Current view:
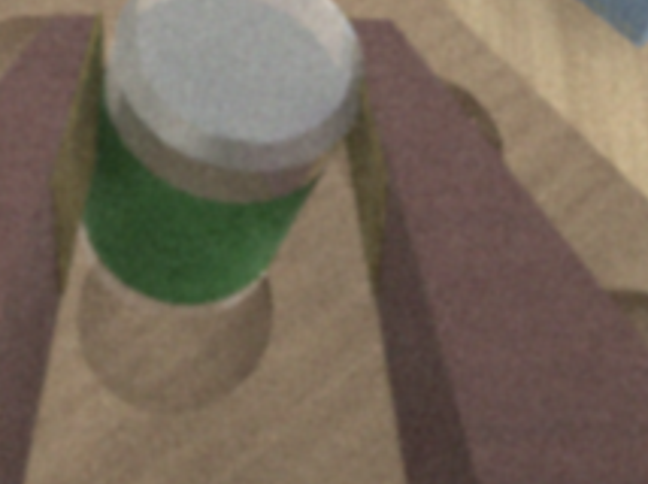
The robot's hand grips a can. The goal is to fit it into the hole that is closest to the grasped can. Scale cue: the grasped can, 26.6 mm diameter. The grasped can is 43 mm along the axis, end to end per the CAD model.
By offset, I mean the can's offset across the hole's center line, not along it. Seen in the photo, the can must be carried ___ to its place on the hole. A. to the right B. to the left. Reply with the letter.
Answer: B
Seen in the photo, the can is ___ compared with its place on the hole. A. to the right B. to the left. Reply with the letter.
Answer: A
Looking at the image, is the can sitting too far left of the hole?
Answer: No
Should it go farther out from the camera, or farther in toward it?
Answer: Farther out from the camera, 1 mm.
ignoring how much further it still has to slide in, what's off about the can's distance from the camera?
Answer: it's too close
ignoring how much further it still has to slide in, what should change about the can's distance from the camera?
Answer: make it farther
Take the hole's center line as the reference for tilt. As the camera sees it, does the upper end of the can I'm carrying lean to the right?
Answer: Yes
